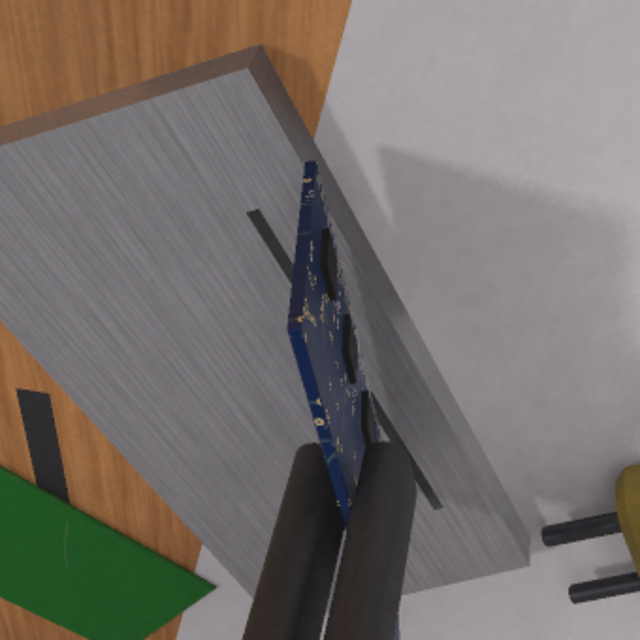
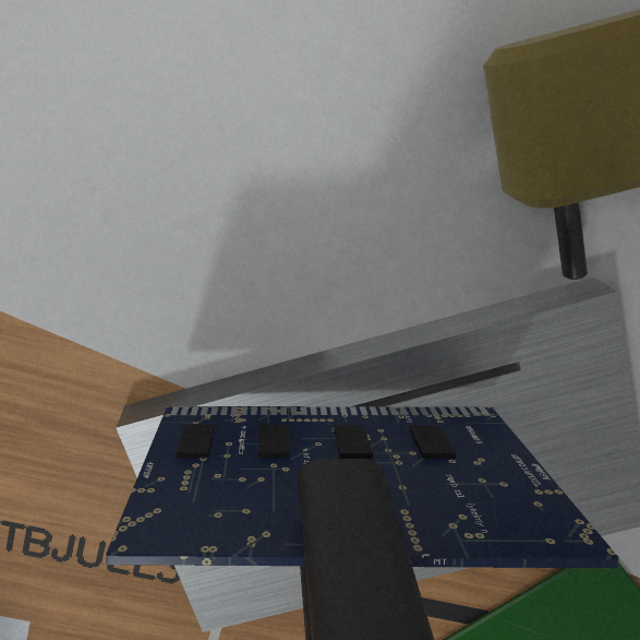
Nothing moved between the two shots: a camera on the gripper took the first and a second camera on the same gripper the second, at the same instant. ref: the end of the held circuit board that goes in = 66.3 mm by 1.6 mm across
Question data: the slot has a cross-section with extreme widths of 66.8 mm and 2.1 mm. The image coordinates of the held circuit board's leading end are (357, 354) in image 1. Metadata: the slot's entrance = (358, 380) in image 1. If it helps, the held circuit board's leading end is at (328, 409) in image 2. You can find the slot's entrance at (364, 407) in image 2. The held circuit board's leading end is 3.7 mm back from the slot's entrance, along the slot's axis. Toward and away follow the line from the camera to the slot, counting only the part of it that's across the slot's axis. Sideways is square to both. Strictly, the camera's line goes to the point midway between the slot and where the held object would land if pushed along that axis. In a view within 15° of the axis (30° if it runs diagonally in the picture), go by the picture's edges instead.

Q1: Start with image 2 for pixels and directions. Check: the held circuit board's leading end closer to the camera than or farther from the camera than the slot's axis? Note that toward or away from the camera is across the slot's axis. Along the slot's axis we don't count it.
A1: Closer
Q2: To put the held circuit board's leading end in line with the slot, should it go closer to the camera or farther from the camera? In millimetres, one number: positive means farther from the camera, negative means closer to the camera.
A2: 4
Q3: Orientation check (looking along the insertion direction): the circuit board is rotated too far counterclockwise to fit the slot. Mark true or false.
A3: False
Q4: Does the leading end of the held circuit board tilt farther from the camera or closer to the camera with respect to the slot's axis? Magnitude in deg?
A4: 8° farther
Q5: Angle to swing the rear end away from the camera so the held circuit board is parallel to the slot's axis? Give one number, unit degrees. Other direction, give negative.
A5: 8
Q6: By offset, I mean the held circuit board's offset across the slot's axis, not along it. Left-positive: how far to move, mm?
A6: -7 mm
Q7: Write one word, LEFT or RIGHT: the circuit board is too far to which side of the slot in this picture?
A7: LEFT
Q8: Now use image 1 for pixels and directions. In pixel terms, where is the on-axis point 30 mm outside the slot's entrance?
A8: (329, 501)
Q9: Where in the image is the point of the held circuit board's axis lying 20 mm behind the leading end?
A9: (355, 429)
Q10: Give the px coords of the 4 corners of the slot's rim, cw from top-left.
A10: (248, 216), (261, 213), (442, 505), (432, 507)
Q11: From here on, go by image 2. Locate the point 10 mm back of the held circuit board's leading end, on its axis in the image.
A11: (333, 434)
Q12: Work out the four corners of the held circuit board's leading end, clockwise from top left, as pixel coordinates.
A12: (173, 405), (485, 406), (485, 413), (173, 413)
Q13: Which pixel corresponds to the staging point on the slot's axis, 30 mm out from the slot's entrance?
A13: (397, 514)
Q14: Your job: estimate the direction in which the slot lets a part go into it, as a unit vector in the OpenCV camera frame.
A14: [-0.01, -0.26, 0.97]
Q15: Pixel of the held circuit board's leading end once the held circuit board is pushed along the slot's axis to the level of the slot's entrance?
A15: (326, 399)
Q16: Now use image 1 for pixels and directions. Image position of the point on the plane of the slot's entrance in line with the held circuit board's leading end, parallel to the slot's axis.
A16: (360, 341)
